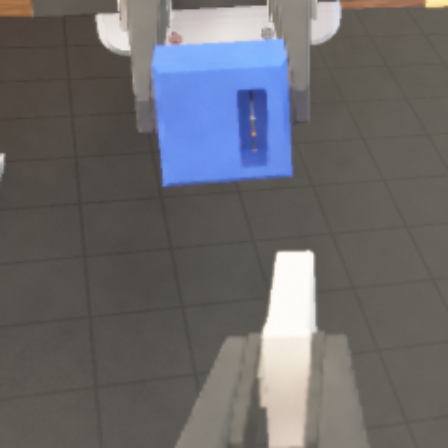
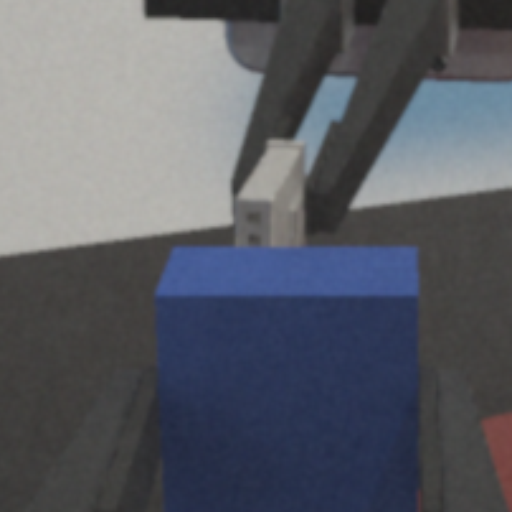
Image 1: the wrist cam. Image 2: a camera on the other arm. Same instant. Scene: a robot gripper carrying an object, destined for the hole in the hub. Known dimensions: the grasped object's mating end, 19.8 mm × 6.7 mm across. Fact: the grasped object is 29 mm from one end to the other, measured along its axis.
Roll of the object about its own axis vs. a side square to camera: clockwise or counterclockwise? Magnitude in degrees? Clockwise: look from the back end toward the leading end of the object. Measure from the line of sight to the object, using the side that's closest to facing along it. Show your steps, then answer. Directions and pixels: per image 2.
Across its leading end, its midline runs from [236, 251] to [273, 253]
Square to the camera, that would run from [238, 242] to [271, 261]
So it's rolled about 28° clockwise
Answer: 28° clockwise
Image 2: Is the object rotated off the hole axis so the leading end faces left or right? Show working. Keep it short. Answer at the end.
Leading end at [254, 252]
20 mm back along its center line: [278, 209]
If it were straight, that would be at [265, 209]
The difference has a component of 13.2 px right
At about 5.27 px/mm, that's 13.2 / 5.27 = 2.5 mm
Its back end leans asin(2.5 / 20) = 7° that way, so its leading end points left
Answer: left
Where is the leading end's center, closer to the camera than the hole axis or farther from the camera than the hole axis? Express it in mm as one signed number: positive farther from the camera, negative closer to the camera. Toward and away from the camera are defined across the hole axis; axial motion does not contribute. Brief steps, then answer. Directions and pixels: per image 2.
Image 2: leading end at [254, 252], hole at [246, 362]
Image 1: leading end at [297, 297], hole at [253, 128]
Let g be the gap along the axis, d the offset away from image 2's camera, and s the offset to the right in image 2
s ≈ -2.5 mm
In image 2 it looks 18.5 mm out along the axis: 0.47 g - 0.88 d - 0.01 s = 18.5
In image 1 it looks 32.4 mm out along the axis: 0.38 g + 0.91 d + 0.17 s = 32.4
Solving: g = 60.0 mm, d = 11.0 mm
Answer: +11.0
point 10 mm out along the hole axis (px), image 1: [255, 145]
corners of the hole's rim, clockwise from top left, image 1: [236, 90], [266, 88], [270, 165], [241, 168]
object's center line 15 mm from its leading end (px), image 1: [292, 344]
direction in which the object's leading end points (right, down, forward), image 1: [-0.01, -0.34, 0.94]
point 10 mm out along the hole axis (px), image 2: [253, 328]
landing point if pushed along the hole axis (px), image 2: [211, 432]
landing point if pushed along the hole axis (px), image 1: [276, 165]
